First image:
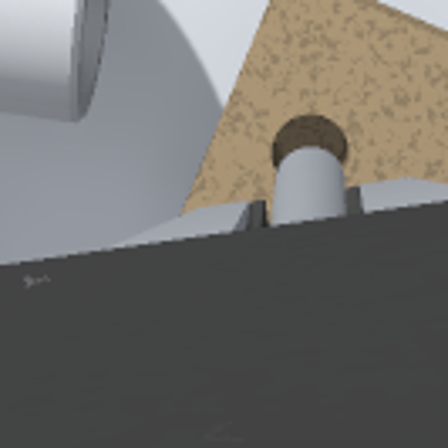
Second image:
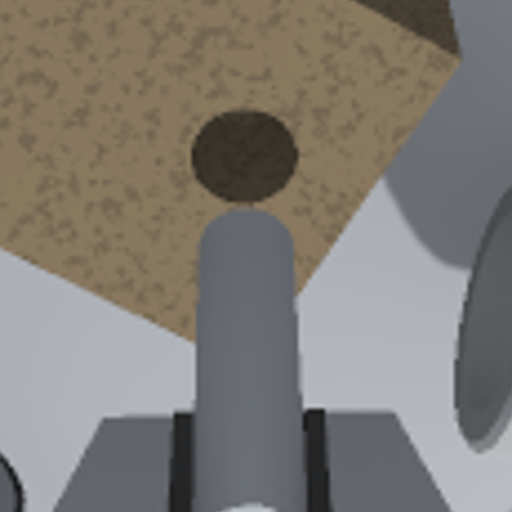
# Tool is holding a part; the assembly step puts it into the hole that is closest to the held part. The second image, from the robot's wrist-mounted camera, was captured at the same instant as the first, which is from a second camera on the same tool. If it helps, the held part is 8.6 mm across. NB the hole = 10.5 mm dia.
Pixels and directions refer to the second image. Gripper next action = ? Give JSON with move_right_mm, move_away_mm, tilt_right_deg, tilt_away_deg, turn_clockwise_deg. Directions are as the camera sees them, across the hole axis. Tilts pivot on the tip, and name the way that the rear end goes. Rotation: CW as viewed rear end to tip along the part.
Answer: {"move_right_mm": 0.0, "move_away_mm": 0.5, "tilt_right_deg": 0, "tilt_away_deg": 0, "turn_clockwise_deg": 0}
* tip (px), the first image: [310, 181]
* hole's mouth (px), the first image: [310, 152]
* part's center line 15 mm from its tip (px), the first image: [310, 206]
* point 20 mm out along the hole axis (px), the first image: [310, 180]
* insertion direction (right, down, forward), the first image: [0.00, -0.21, 0.98]
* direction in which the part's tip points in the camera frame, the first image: [0.00, -0.21, 0.98]
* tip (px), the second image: [246, 249]
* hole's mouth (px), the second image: [244, 156]
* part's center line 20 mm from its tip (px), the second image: [248, 381]
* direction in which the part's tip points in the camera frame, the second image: [-0.05, -0.38, 0.92]
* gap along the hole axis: 17.9 mm
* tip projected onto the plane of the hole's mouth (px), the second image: [244, 152]
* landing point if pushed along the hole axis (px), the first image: [310, 156]

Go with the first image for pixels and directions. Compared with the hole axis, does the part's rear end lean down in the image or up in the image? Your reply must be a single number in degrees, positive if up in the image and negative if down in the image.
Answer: 0

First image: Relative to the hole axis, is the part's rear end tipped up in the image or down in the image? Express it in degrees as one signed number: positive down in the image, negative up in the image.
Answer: 0
